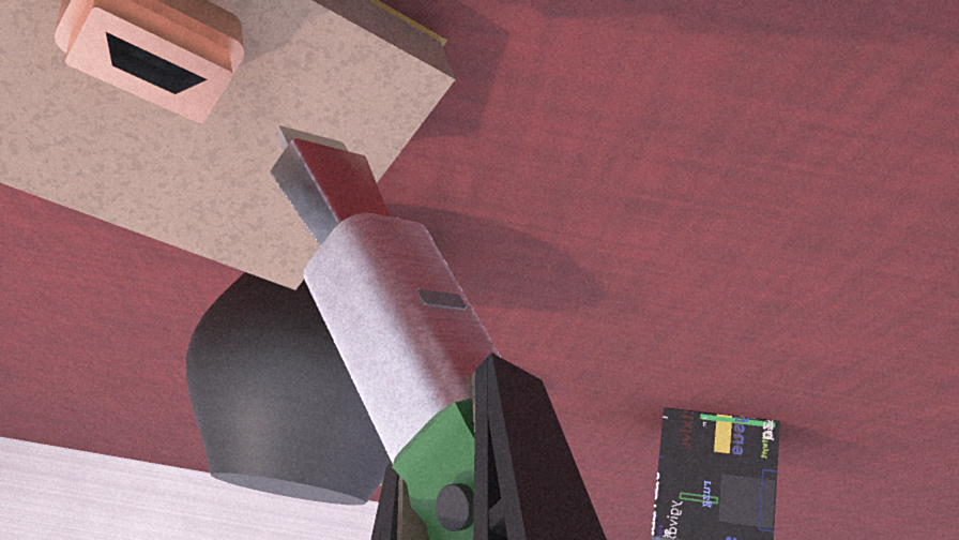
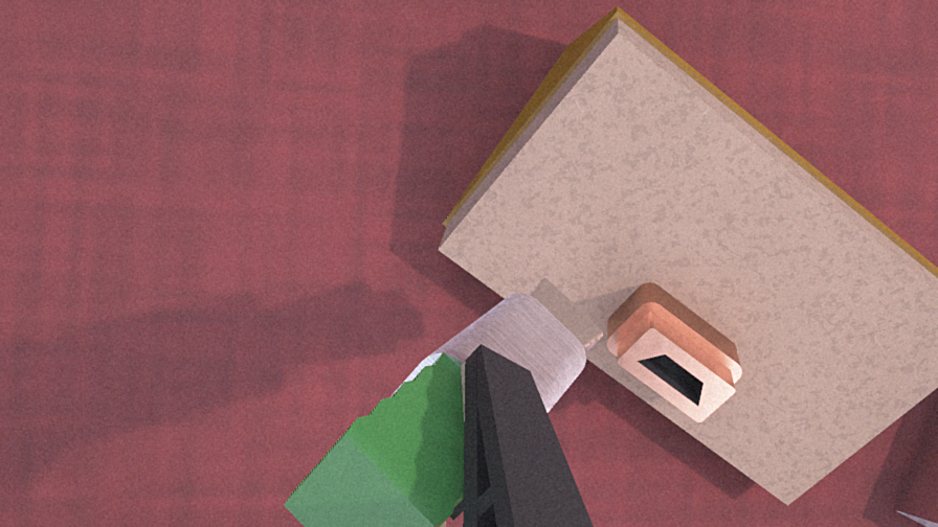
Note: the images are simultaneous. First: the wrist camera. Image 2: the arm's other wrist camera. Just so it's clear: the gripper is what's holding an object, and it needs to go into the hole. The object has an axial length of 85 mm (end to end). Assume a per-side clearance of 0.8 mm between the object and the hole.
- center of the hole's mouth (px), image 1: (151, 68)
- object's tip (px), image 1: (306, 140)
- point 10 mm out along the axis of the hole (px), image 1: (149, 104)
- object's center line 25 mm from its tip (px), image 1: (366, 253)
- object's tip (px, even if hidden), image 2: (569, 310)
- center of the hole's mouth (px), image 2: (676, 376)
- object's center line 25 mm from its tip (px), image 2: (528, 350)
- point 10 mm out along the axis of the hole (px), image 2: (679, 405)
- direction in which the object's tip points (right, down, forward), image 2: [0.37, -0.23, 0.90]
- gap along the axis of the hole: 2.4 mm
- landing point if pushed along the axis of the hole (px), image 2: (570, 304)
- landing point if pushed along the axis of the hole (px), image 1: (305, 132)

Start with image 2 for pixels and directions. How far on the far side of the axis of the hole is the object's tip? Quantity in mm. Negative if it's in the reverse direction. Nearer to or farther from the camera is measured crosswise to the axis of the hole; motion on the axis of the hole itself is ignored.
-16.2

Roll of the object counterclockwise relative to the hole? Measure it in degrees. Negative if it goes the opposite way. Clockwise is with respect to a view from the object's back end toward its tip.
0.0

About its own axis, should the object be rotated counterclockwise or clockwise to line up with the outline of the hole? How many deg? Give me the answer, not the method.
0.0°

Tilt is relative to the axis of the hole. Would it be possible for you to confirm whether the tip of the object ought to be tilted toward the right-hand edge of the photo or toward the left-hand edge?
It ought to be tilted toward the left-hand edge.

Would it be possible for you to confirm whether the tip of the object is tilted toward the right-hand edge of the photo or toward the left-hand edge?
It is tilted toward the right-hand edge.

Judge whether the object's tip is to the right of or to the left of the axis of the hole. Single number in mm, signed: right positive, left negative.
-19.9

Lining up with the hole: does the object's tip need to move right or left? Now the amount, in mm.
19.9 mm right

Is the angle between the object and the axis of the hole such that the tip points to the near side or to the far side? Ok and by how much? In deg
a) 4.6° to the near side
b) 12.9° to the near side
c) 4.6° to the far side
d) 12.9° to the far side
d

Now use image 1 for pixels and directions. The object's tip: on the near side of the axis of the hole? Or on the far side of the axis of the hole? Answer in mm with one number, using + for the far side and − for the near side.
+12.2

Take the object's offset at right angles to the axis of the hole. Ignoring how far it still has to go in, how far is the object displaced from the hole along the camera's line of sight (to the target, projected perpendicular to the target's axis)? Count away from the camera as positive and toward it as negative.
+12.2 mm
